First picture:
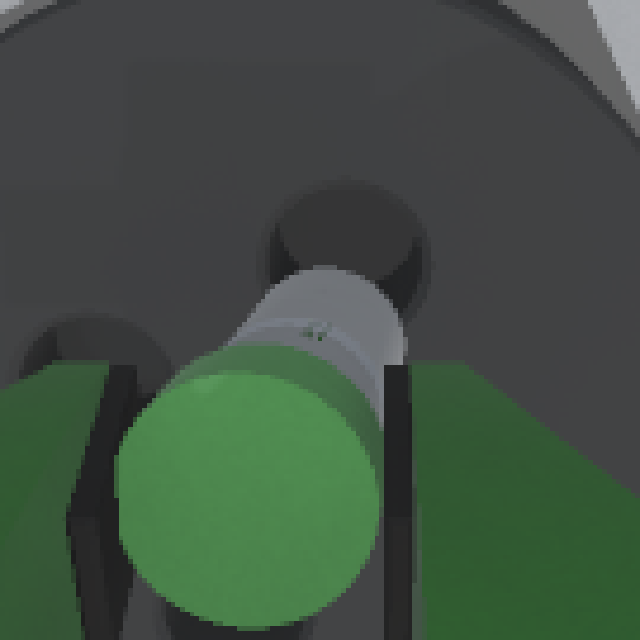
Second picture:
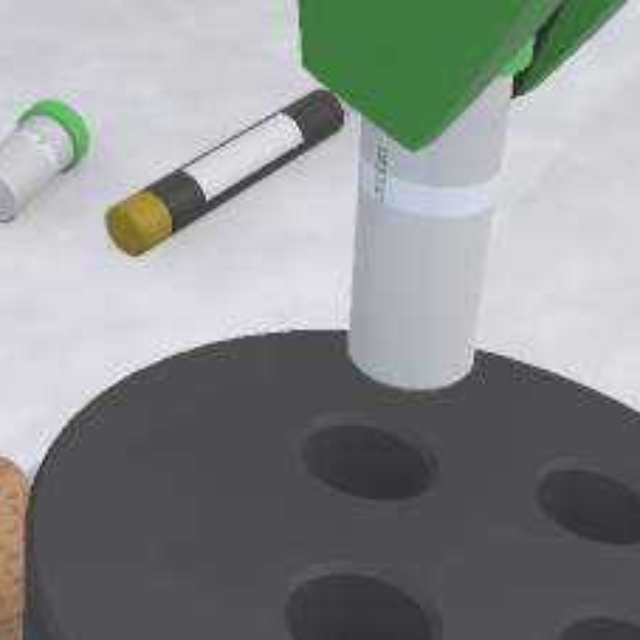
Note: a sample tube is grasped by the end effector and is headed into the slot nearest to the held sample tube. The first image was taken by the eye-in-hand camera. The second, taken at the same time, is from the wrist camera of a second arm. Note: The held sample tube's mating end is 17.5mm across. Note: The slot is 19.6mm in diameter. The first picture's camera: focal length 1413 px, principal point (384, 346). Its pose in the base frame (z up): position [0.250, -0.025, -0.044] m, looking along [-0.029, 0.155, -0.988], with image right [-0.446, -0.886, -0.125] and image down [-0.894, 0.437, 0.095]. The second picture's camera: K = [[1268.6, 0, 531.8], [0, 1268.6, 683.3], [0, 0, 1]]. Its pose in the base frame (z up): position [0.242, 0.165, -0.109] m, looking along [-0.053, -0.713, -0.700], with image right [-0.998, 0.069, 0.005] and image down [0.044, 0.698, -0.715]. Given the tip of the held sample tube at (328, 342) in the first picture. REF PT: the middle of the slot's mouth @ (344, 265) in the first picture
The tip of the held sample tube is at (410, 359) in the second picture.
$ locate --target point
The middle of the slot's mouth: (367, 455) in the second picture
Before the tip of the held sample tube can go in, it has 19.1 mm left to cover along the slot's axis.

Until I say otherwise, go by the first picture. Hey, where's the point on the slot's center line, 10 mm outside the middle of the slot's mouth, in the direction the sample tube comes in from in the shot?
(342, 289)

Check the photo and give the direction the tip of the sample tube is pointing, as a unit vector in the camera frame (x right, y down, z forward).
[0.09, -0.24, 0.97]

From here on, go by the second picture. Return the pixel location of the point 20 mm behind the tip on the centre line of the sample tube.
(424, 224)

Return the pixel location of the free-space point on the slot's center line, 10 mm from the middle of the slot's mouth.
(380, 399)

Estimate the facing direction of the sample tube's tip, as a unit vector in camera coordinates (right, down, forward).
[-0.16, 0.69, 0.71]

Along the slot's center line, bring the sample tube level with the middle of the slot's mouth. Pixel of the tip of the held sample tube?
(383, 469)

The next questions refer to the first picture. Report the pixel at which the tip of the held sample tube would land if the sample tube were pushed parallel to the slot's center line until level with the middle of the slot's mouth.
(333, 292)

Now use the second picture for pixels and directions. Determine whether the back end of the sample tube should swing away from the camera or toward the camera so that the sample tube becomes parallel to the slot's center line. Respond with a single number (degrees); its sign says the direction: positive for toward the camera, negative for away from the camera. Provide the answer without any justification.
-3

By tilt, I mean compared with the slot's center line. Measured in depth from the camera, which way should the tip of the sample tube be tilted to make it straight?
Toward the camera

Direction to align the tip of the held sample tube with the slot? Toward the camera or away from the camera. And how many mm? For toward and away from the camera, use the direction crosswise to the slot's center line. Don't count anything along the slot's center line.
2.6 mm away

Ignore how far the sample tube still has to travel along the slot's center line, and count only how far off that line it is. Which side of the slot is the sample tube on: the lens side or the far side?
the lens side

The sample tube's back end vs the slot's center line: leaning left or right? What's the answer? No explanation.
Left
